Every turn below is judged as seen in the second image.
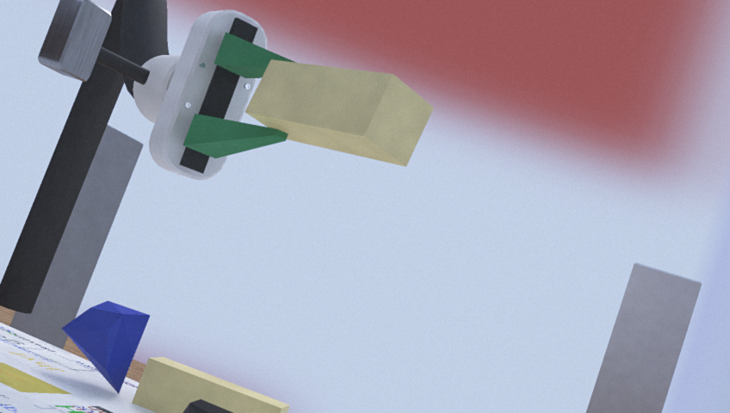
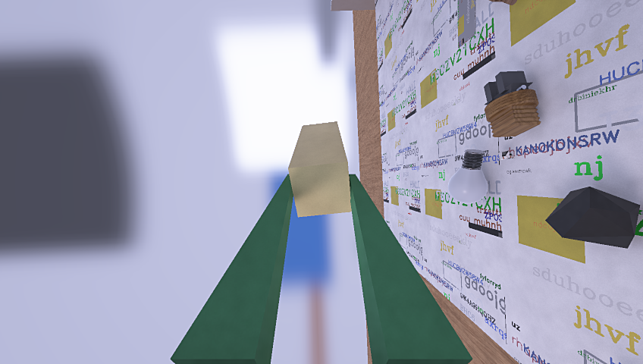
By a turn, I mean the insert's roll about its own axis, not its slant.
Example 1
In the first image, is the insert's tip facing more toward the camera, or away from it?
toward

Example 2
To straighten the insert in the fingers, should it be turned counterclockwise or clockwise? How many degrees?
clockwise, 7.0 degrees
